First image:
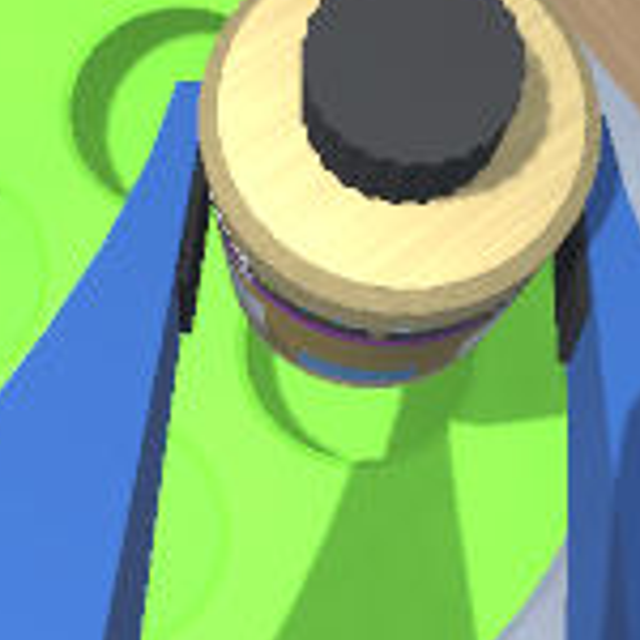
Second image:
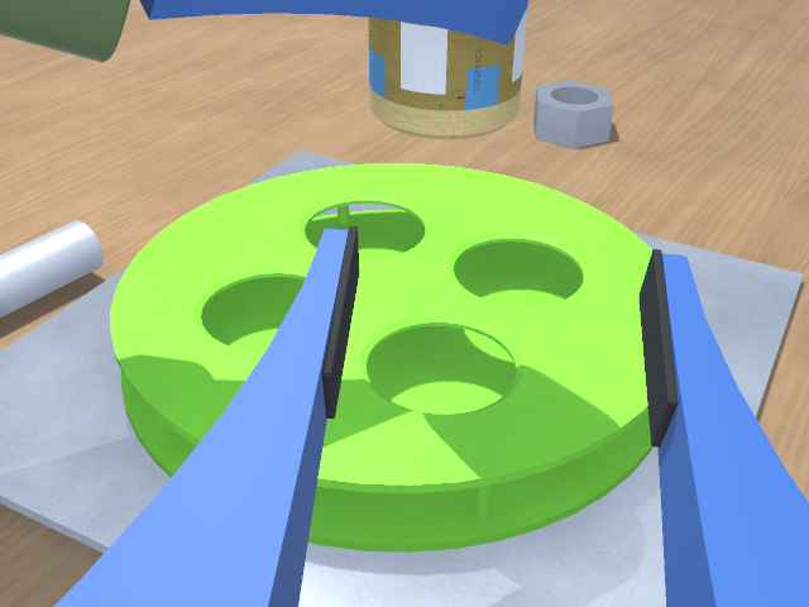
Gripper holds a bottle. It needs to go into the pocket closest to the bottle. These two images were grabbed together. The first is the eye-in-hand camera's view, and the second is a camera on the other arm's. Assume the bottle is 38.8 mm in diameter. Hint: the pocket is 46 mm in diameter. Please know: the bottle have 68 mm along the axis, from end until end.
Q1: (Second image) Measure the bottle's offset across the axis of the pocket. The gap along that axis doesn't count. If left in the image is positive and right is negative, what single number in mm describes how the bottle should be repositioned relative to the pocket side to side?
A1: -2.0 mm
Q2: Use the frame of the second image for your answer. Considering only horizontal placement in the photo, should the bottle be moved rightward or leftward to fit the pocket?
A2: It should be moved rightward.
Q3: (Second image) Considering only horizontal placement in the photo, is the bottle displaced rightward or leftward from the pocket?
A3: It's displaced leftward.
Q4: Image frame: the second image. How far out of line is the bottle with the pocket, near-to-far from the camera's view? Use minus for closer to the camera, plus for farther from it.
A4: +2.1 mm
